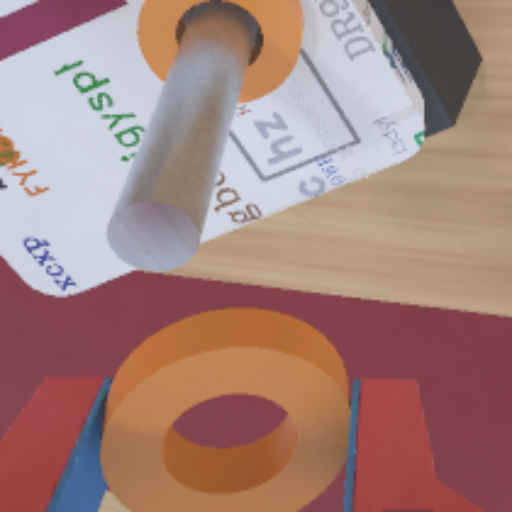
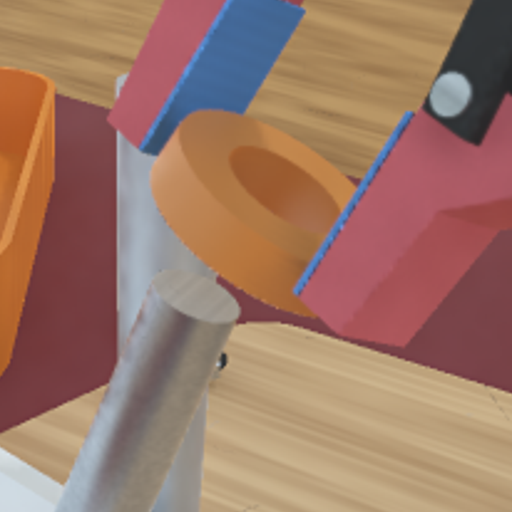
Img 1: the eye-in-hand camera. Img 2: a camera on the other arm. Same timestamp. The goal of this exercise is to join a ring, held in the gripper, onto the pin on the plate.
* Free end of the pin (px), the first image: [153, 237]
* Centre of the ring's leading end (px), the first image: [230, 400]
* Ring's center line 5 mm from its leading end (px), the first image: [230, 432]
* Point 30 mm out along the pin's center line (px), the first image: [89, 427]
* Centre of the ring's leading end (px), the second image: [254, 233]
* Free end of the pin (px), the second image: [196, 295]
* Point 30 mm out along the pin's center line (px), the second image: [284, 93]
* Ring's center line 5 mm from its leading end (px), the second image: [277, 201]
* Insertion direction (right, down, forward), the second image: [-0.34, 0.87, 0.35]
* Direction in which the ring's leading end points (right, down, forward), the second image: [-0.49, 0.78, 0.39]
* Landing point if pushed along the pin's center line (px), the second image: [198, 359]
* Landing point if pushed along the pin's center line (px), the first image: [251, 293]

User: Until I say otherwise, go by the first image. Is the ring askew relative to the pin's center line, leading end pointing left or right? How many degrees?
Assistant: Left, 8 deg

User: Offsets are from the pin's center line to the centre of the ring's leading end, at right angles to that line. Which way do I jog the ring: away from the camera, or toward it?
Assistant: toward

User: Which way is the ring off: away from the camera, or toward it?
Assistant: away

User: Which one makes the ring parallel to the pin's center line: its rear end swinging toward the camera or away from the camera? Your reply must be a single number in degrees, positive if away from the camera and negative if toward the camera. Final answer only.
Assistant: +7

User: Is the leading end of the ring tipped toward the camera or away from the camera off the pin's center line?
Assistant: Away

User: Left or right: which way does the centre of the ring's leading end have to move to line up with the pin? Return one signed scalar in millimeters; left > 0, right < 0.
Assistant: +14.4

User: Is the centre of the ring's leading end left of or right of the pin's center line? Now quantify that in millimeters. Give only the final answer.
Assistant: Right, 14.4 mm

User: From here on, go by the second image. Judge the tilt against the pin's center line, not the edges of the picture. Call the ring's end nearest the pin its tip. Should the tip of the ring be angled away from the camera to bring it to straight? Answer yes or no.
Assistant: no

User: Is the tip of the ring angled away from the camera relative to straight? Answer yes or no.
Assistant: yes

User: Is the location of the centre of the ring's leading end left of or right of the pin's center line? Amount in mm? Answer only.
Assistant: Right, 3.4 mm

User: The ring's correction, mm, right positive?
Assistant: -3.4 mm

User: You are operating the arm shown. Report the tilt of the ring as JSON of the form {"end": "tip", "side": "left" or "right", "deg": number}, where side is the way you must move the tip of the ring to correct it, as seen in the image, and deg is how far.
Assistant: {"end": "tip", "side": "right", "deg": 10}
